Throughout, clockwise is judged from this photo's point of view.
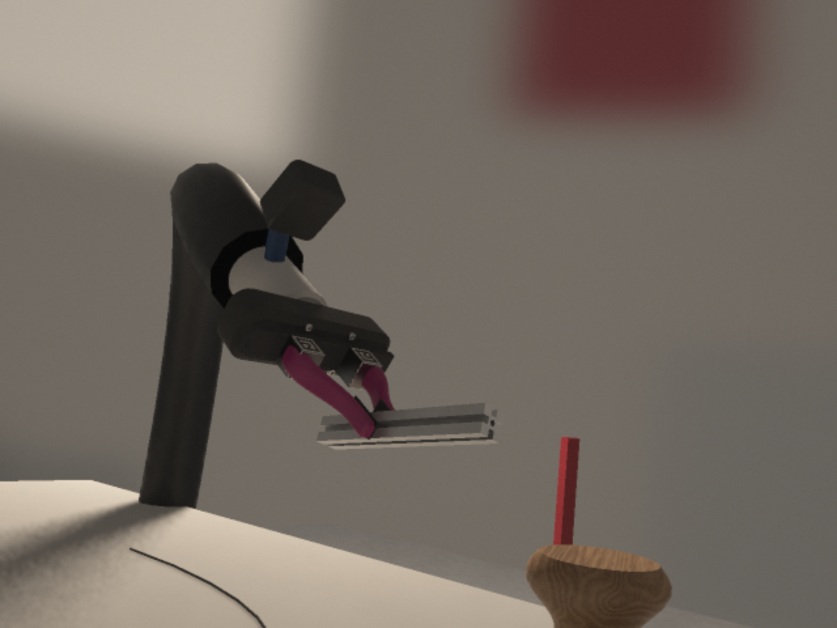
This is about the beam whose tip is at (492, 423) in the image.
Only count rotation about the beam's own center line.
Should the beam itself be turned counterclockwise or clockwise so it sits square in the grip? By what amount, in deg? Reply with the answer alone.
Counterclockwise, 15°
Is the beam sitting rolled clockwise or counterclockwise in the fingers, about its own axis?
Clockwise
